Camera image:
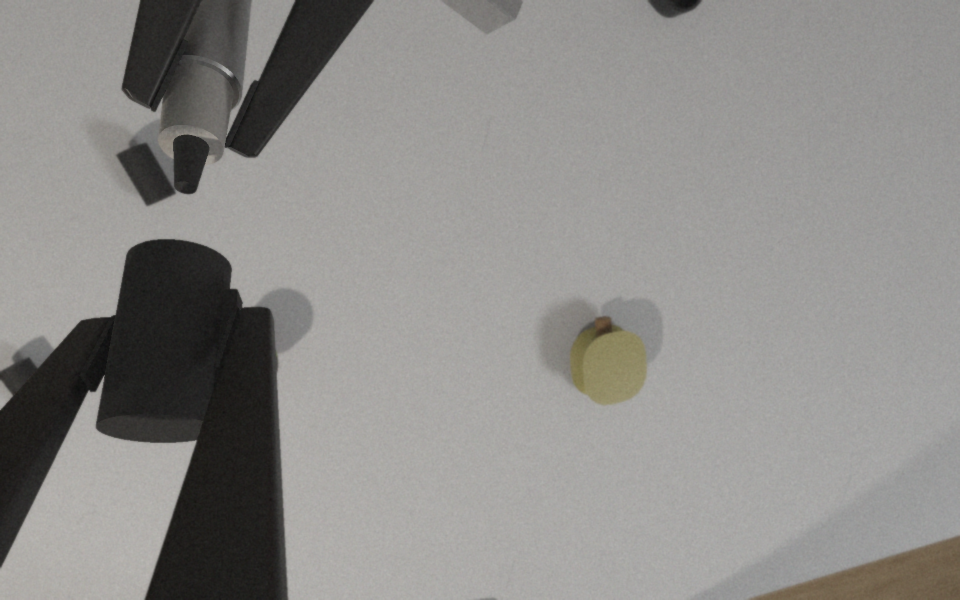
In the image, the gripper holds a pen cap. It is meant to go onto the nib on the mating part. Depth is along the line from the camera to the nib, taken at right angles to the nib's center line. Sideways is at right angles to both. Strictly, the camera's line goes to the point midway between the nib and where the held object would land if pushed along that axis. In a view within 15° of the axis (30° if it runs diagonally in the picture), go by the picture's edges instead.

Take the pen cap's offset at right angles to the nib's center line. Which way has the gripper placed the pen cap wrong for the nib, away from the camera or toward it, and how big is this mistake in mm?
Away from the camera, 5 mm.
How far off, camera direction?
5 mm too far from the camera.
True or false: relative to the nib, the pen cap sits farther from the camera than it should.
True
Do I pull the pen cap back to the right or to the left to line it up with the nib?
left
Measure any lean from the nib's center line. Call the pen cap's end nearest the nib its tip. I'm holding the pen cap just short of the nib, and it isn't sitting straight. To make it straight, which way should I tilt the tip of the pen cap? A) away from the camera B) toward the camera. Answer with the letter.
A
